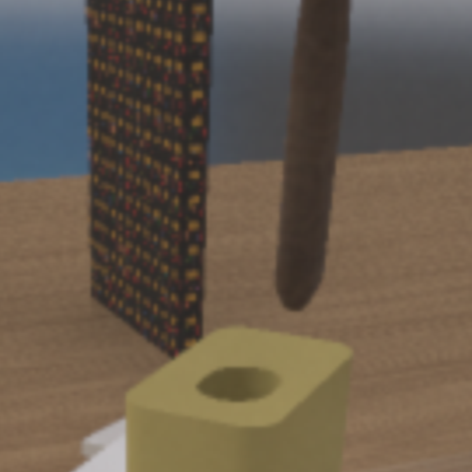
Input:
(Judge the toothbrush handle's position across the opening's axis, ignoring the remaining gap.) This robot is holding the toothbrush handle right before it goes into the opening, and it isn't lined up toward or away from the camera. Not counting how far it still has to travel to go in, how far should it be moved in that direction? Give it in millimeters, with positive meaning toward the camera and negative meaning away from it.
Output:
+6 mm
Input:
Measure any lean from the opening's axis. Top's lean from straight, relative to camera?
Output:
11° toward the camera.
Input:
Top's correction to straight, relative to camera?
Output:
11° away from the camera.
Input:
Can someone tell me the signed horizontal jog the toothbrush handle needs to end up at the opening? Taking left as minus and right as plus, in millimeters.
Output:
-9 mm
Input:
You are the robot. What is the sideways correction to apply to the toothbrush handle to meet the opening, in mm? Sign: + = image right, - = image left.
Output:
-9 mm
